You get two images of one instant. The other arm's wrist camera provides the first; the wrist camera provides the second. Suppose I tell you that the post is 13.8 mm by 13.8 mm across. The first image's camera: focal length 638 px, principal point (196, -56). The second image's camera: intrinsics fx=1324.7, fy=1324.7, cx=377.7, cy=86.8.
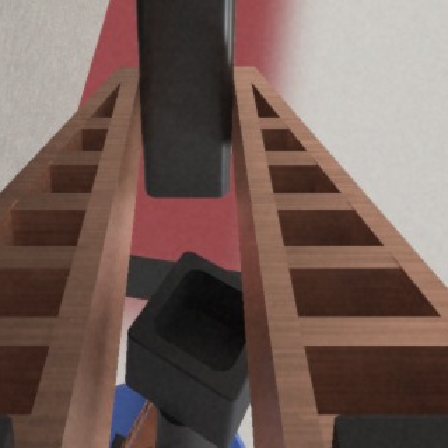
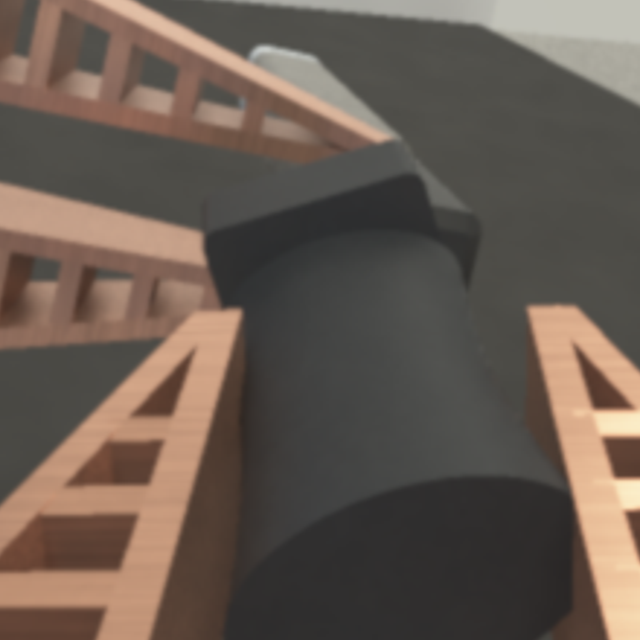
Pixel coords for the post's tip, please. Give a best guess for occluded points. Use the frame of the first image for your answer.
(187, 174)
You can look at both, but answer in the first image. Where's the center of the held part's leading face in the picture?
(208, 316)
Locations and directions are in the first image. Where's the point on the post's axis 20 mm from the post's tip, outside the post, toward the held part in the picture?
(188, 257)
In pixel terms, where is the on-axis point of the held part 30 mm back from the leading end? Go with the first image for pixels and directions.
(192, 430)
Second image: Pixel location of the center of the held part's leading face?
(329, 259)
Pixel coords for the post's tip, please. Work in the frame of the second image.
(416, 268)
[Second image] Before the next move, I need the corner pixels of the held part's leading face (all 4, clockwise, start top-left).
(198, 194), (401, 134), (453, 321), (258, 382)
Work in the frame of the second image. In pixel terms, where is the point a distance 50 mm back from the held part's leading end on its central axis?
(406, 558)
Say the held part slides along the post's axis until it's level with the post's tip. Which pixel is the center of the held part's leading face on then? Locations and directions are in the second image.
(306, 216)
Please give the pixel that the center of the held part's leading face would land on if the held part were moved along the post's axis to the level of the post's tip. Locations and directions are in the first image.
(209, 240)
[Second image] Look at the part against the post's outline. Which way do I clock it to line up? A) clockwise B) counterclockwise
A
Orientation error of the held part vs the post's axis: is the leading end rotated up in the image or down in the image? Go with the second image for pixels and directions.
up
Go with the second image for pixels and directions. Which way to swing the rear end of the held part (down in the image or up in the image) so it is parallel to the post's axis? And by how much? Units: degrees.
up, 4°
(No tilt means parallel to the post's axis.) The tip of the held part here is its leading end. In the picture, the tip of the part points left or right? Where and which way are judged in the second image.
right
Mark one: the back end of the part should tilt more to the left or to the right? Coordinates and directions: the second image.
right
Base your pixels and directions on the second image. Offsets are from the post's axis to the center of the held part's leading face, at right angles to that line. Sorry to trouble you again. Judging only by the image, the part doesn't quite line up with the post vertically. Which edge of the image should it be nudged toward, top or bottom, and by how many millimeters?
Bottom, 6.3 mm
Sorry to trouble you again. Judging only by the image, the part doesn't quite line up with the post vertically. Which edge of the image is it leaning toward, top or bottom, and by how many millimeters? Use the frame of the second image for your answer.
Top, 6.3 mm
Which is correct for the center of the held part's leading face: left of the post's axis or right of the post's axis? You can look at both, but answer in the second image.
left
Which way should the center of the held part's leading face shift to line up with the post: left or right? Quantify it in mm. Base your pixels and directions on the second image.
right, 11.9 mm
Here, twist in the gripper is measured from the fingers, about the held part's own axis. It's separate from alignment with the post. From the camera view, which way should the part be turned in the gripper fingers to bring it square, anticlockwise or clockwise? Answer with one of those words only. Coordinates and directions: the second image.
clockwise
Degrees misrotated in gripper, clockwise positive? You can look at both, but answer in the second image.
-14°
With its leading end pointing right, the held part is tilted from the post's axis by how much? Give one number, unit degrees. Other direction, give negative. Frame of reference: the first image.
5
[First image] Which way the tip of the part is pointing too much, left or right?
It points too much to the right.
